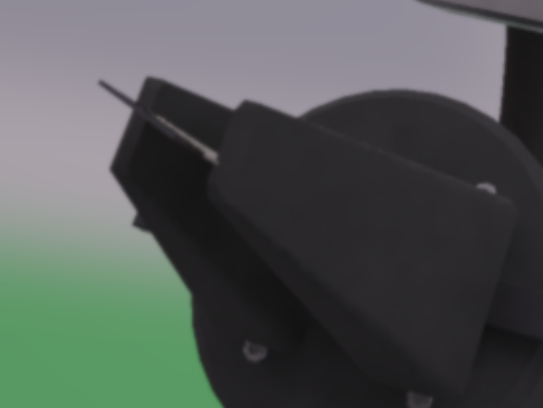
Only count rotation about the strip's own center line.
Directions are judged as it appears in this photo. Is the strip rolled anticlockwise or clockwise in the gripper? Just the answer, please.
clockwise
